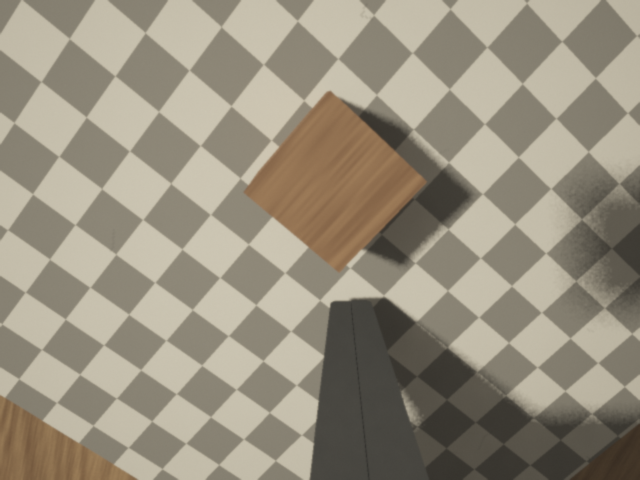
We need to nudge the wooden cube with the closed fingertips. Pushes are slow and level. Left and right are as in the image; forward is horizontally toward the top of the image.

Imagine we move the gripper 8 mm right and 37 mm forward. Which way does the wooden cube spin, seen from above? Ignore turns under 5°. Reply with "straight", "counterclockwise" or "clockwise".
counterclockwise

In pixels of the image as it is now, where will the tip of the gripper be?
(384, 177)

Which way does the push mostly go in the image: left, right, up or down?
up

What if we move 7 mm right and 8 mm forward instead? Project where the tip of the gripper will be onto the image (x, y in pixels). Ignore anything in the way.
(375, 277)
